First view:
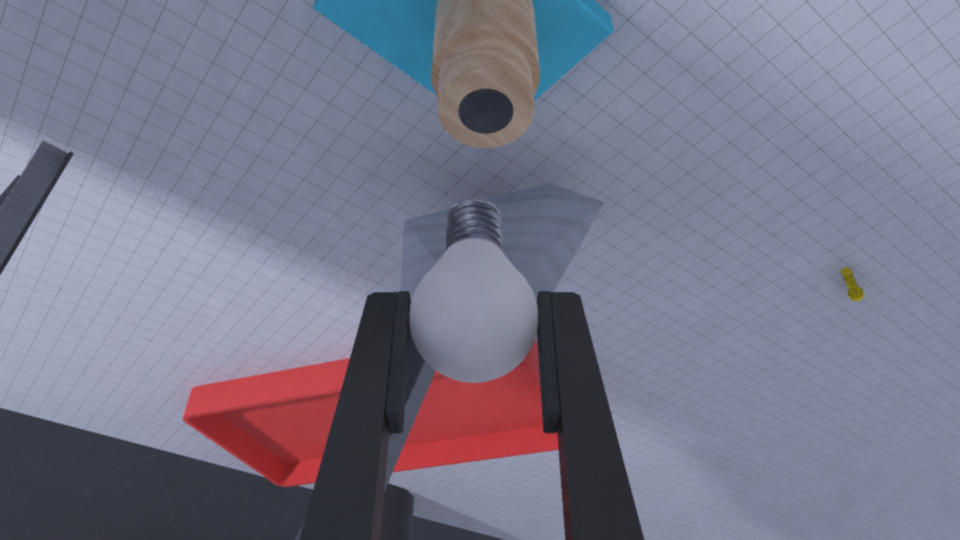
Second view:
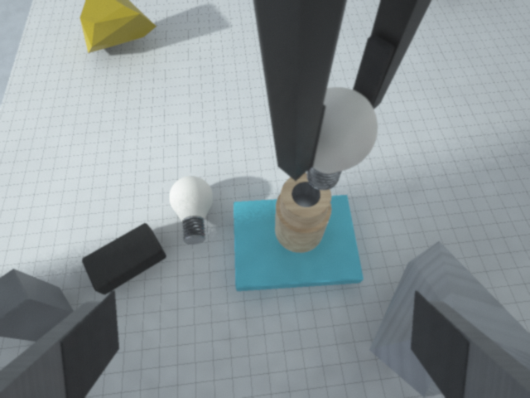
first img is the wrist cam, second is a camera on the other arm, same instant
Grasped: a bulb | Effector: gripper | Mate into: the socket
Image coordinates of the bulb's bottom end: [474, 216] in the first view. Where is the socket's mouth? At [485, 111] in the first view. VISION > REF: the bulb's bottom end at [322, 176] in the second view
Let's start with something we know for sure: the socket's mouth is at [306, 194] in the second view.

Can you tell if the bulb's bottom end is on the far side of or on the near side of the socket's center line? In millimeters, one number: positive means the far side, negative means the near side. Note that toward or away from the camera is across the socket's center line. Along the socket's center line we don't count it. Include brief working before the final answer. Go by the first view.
The first view: leading end at [474, 216], socket at [485, 111]
The second view: leading end at [322, 176], socket at [306, 194]
Let g be the gap along the axis, d the offset away from the first view's camera, and s the offset to the right in the first view
s ≈ -2.7 mm
In the first view it looks 21.7 mm out along the axis: 0.61 g + 0.79 d + 0.01 s = 21.7
In the second view it looks 7.3 mm out along the axis: 0.47 g - 0.46 d + 0.75 s = 7.3
Solving: g = 26.6 mm, d = 6.9 mm
Answer: 6.9

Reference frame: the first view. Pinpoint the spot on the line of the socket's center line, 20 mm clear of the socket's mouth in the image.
[486, 170]

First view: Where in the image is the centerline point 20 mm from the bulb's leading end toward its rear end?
[473, 290]

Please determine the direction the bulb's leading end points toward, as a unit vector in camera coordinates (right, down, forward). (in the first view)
[0.00, -0.77, 0.64]

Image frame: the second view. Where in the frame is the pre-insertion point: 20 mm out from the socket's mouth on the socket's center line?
[310, 170]

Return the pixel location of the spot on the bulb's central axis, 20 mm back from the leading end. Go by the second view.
[331, 143]

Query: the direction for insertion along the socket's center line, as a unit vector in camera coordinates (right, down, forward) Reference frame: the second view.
[0.01, 0.45, 0.89]

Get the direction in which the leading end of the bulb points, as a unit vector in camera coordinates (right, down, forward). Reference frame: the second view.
[0.02, 0.46, 0.89]

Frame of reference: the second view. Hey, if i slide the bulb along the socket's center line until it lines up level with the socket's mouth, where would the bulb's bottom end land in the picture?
[314, 208]

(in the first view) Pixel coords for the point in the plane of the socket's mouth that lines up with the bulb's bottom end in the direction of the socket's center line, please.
[474, 136]
